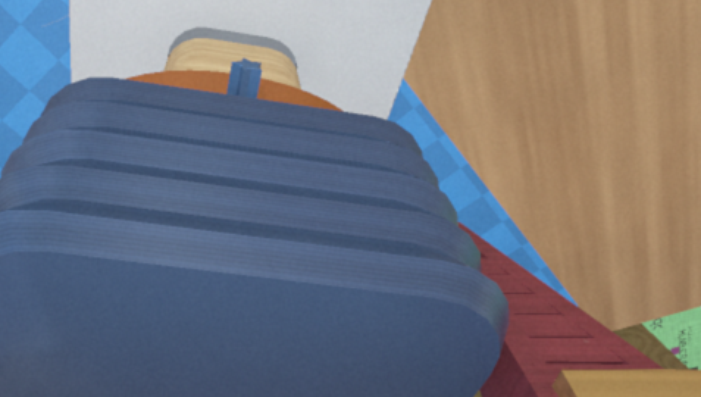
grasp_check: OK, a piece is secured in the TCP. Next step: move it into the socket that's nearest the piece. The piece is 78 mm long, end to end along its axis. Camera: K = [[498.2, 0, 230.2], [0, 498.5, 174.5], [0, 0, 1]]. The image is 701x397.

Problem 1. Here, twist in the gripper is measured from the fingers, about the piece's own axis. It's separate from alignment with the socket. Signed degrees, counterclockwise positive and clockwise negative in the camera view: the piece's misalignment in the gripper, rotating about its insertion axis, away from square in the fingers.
-10°
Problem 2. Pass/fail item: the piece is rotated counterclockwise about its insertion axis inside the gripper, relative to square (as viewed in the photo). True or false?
False
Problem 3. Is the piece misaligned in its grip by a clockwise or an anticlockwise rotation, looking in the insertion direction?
Clockwise
